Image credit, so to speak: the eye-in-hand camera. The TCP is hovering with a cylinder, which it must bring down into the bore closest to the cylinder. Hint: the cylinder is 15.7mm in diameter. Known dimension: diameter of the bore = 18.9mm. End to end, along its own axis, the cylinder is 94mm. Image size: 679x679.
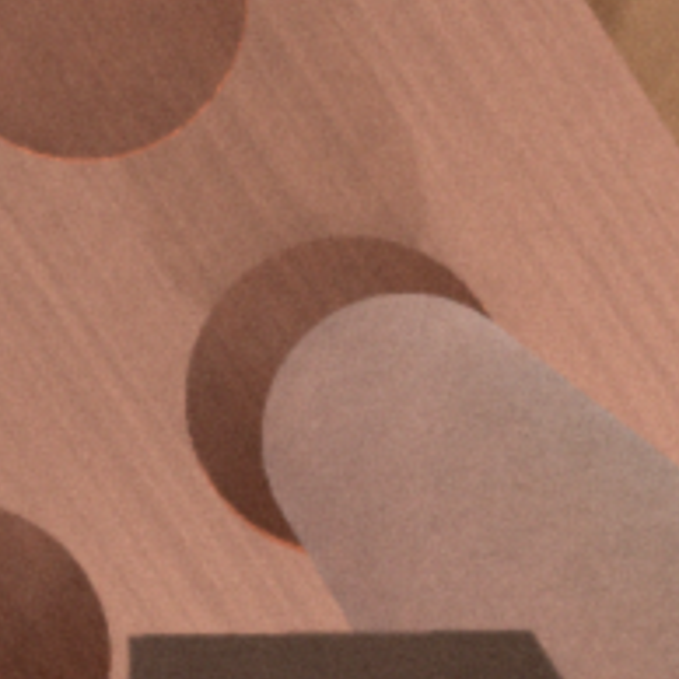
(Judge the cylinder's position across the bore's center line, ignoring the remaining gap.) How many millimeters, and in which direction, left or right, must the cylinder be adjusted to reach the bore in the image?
2.1 mm, left
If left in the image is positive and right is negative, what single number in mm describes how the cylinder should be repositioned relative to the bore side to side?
+2.1 mm
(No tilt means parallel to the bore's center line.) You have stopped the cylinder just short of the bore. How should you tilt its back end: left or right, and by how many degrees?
Left, 2°
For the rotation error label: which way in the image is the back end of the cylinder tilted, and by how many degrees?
Right, 2°
